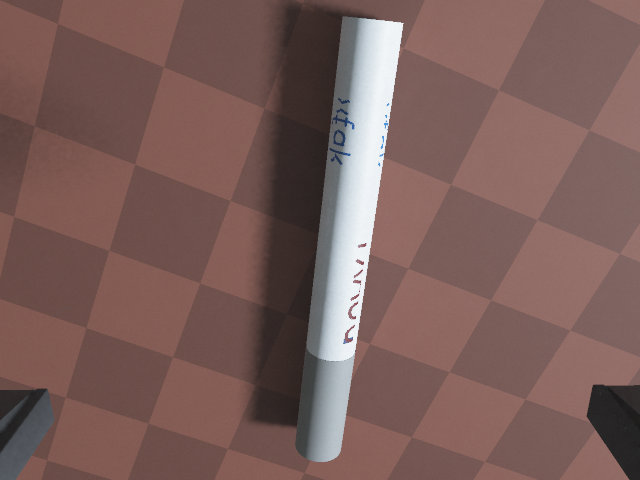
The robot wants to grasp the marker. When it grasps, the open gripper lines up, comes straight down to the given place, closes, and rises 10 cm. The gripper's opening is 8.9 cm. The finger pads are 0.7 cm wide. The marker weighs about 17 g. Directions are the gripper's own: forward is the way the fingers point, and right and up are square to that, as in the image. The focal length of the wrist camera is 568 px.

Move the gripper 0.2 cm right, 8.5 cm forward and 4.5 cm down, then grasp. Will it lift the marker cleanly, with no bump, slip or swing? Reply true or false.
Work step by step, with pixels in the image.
Open fingertips: (192, 353) and (458, 351)
Their height above the table: 0.4 cm
Way in: clear.
The fingers overlap it by 1.2 cm from their tips.
Width at the pads: 1.6 cm
Once gripped, the pads press on it about 5° from head-on.
Weight: about 17 g
Center of mass: (341, 264), 3.4 cm horizontally from the middle of where it's gripped
The pads can hold that.
Answer: true

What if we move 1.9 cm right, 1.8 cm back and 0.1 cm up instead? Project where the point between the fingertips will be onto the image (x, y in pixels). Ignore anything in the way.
(460, 472)

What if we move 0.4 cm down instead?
(320, 423)

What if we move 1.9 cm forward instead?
(320, 341)
